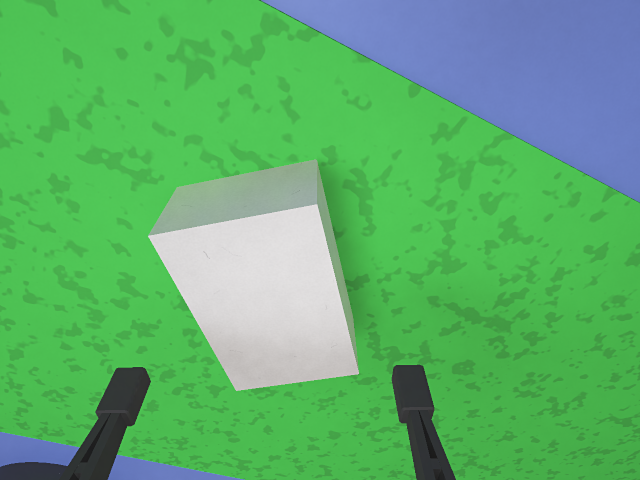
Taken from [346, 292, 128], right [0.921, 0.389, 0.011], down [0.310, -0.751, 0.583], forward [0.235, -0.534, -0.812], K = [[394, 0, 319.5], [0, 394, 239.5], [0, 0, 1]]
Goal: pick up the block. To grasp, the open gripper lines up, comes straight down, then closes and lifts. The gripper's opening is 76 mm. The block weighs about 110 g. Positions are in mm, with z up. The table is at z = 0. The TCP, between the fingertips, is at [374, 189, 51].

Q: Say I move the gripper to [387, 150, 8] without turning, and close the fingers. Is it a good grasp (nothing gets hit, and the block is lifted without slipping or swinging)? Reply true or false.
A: false

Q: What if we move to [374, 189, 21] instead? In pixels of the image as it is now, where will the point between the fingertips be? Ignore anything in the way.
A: [278, 303]

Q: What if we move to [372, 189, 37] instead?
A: [270, 336]

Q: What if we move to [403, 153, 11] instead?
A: [313, 357]

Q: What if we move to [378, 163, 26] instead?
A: [266, 358]

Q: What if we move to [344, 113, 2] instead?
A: [175, 361]

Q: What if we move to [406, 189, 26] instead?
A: [357, 335]
